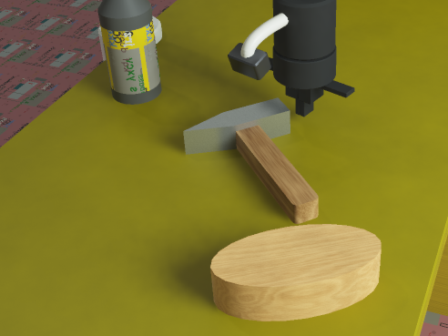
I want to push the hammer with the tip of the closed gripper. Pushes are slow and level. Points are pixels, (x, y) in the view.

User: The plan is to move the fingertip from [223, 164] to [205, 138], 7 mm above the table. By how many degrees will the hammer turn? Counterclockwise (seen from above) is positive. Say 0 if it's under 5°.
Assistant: -32
